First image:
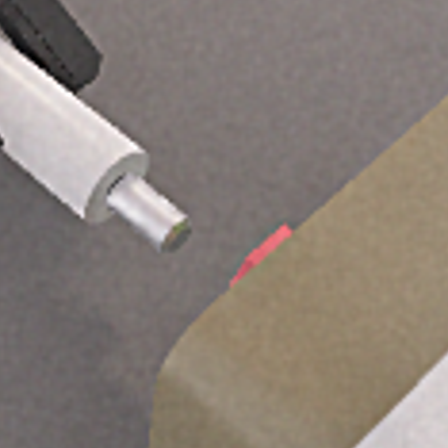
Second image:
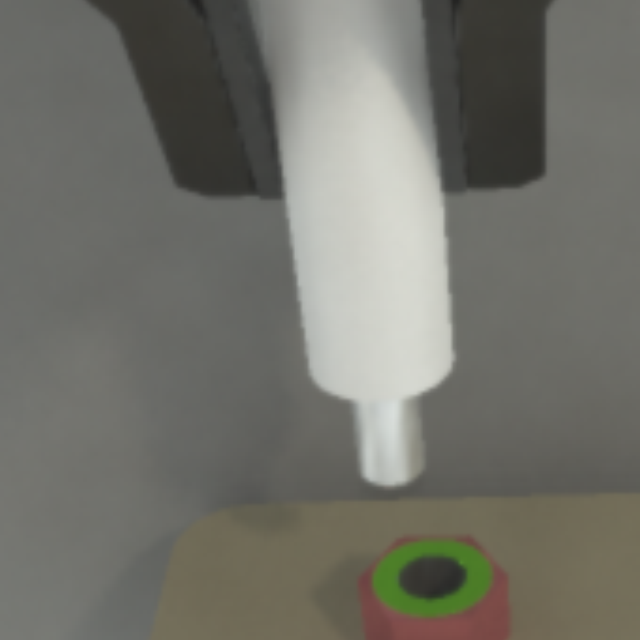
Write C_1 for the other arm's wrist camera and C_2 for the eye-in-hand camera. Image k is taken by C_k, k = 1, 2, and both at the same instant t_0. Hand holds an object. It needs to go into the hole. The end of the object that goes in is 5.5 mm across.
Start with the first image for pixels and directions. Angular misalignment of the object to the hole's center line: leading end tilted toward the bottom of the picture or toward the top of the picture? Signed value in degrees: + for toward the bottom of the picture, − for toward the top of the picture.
0

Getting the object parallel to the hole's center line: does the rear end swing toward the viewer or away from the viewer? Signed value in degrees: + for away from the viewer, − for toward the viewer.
0

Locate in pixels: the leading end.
(180, 239)

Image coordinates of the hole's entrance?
(259, 267)

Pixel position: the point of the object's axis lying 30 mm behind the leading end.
(15, 104)

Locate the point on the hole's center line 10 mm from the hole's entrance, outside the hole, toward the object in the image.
(197, 217)

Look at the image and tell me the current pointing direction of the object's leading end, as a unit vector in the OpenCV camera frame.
[0.68, 0.59, -0.44]

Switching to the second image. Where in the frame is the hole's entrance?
(432, 577)

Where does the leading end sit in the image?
(392, 473)

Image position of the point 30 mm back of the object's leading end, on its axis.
(358, 134)

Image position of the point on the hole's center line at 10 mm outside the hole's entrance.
(424, 485)

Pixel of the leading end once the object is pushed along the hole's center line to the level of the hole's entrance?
(402, 564)

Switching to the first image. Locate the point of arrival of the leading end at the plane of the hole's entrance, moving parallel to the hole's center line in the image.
(241, 290)
